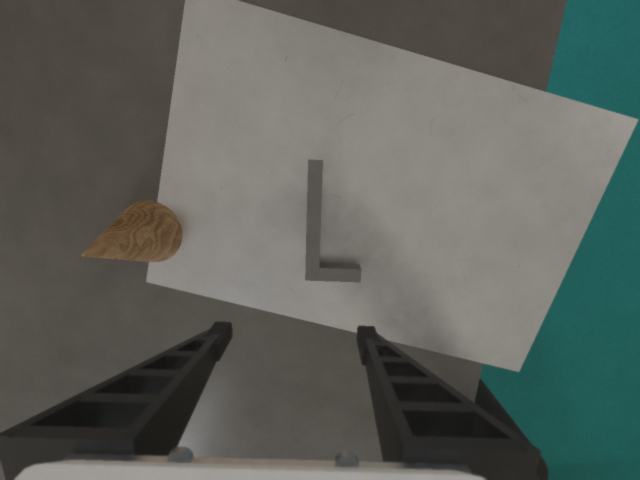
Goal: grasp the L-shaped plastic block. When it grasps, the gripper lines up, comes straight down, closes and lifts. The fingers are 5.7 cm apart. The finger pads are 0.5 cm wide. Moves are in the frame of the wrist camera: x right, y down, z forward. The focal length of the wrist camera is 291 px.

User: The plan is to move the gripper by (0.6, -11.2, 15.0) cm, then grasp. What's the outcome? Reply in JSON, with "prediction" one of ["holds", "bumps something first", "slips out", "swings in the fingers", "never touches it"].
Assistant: {"prediction": "holds"}
